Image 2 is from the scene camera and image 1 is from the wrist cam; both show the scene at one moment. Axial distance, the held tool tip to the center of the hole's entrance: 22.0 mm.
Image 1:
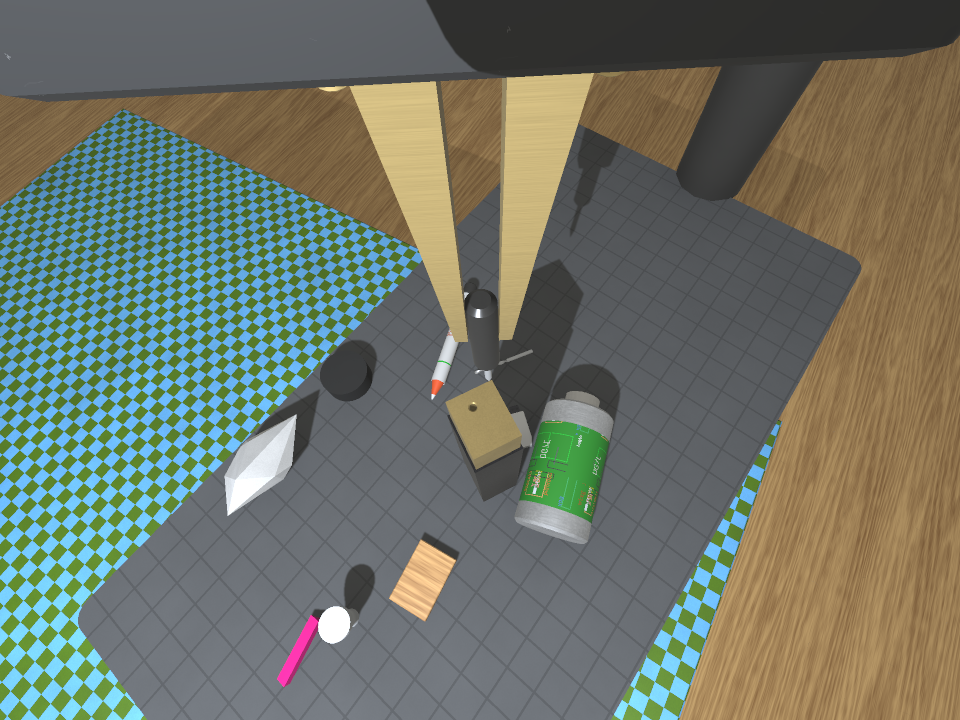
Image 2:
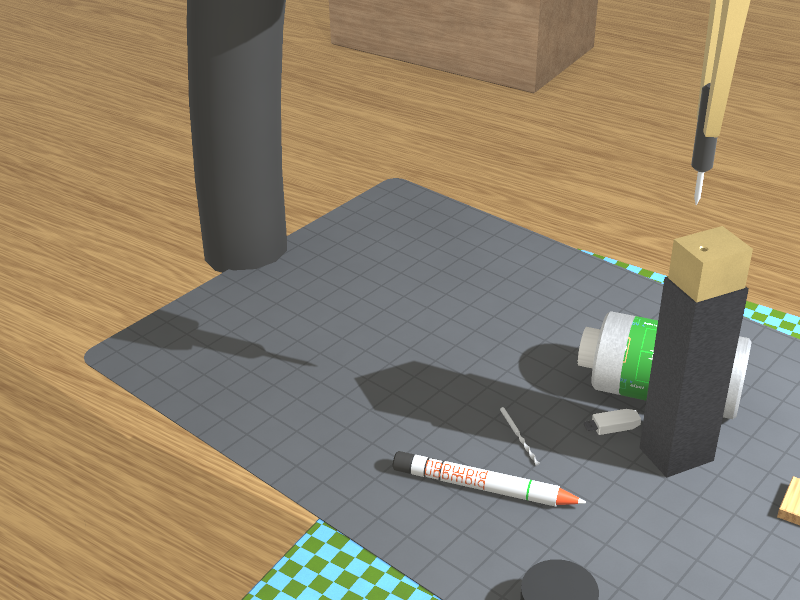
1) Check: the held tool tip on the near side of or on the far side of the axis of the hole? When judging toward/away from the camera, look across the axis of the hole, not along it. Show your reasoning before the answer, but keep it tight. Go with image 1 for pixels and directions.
Image 1: lower end at (489, 380), hole at (472, 407)
Image 2: lower end at (696, 205), hole at (703, 248)
Let g be the gap along the axis, d the offset away from image 1's camera, and s the offset to the right in image 1
s ≈ 9.1 mm
In image 1 it looks 10.6 mm out along the axis: 0.31 g + 0.95 d - 0.06 s = 10.6
In image 2 it looks 22.3 mm out along the axis: 0.85 g - 0.19 d + 0.49 s = 22.3
Solving: g = 22.0 mm, d = 4.6 mm
Answer: far side
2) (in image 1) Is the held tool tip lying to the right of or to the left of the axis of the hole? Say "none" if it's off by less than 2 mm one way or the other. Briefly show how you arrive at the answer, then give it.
Lower end at (489, 380), hole at (472, 407)
Gap along the axis ≈ 22.0 mm
Pushed straight in, it lands at (490, 396)
Its miss has a component of 18.3 px right
Scale that way ≈ 2.0 px/mm
Offset = 18.3 / 2.0 = 9.2 mm
Answer: right
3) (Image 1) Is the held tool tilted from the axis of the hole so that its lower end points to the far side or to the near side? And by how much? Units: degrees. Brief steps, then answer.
If it were straight, the held tool would be seen about 21° from end-on
It's seen about 22° from end-on
Its upper end leans 22 - 21 = 1° to the far side, so its lower end points to the near side
Answer: near side, 1°
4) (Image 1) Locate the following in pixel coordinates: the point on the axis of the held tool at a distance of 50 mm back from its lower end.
(483, 328)
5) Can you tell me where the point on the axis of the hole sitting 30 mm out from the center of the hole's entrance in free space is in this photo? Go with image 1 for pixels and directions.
(469, 385)
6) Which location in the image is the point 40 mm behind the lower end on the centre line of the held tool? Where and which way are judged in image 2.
(706, 137)
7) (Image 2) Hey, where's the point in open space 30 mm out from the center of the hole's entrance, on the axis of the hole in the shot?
(711, 200)
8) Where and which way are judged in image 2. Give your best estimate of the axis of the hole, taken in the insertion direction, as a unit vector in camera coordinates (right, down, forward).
[0.01, 0.82, 0.58]
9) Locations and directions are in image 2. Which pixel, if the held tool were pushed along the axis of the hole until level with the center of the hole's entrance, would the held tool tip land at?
(690, 240)
